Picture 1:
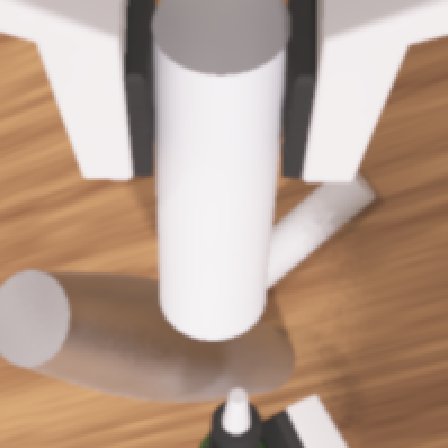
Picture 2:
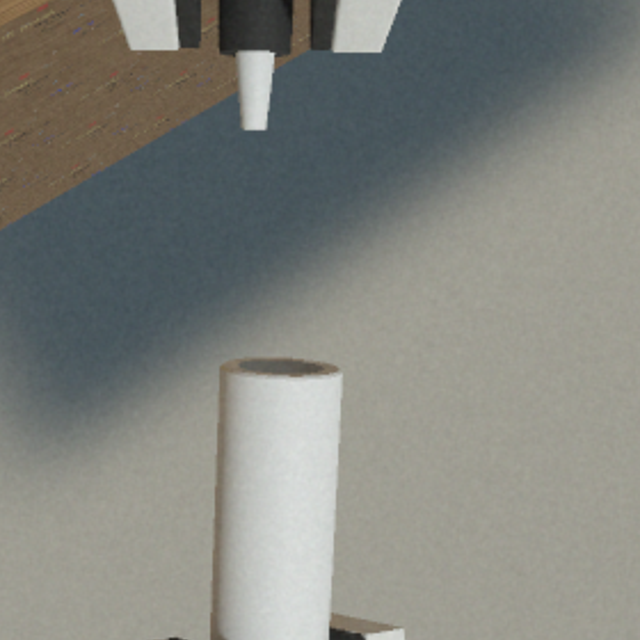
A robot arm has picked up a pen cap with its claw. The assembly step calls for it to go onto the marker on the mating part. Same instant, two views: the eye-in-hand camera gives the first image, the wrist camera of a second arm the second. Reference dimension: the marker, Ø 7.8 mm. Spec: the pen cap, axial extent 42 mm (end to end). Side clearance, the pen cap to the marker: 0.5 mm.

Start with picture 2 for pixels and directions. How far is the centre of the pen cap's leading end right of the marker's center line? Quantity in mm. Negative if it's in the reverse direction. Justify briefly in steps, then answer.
Leading end at (281, 366), marker at (253, 129)
Gap along the axis ≈ 23.7 mm
Pushed straight on, it lands at (285, 131)
Its miss has a component of 31.7 px right
Scale that way ≈ 10.08 px/mm
Offset = 31.7 / 10.08 = 3.1 mm
Answer: 3.1
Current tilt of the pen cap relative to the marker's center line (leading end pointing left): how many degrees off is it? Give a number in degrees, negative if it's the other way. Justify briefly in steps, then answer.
Leading end at (281, 366)
20 mm back along its center line: (272, 554)
If it were straight, that would be at (277, 557)
The difference has a component of 4.7 px left
At about 9.59 px/mm, that's 4.7 / 9.59 = 0.5 mm
Its back end leans asin(0.5 / 20) = 1° that way, so its leading end points right
Answer: -1
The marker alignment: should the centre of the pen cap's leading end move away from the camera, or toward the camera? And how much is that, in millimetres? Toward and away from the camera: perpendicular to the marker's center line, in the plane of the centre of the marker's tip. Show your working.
Picture 2: leading end at (281, 366), marker at (253, 129)
Picture 1: leading end at (212, 297), marker at (238, 396)
Let g be the gap along the axis, d the offset away from picture 2's camera, and s the offset to the right in picture 2
s ≈ 3.1 mm
In picture 2 it looks 23.8 mm out along the axis: 1.0 g + 0.06 d = 23.8
In picture 1 it looks 11.5 mm out along the axis: 0.48 g + 0.73 d - 0.48 s = 11.5
Solving: g = 23.7 mm, d = 2.2 mm
Answer: toward, 2.2 mm
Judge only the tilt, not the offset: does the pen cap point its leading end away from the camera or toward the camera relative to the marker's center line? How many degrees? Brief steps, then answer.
Leading end at (281, 366)
20 mm back along its center line: (272, 554)
If it were straight, that would be at (277, 557)
The difference has a component of 2.2 px away from the camera
At about 2.49 px/mm, that's 2.2 / 2.49 = 0.9 mm
Its back end leans asin(0.9 / 20) = 3° that way, so its leading end points toward the camera
Answer: toward, 3°
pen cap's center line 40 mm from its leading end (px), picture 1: (221, 39)
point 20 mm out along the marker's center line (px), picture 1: (244, 317)
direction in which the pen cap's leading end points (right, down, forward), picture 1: [0.03, 0.45, 0.89]
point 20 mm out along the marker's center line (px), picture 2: (250, 331)
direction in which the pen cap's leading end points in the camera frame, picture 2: [0.04, -0.99, -0.16]
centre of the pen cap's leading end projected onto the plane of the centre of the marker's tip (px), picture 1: (209, 392)
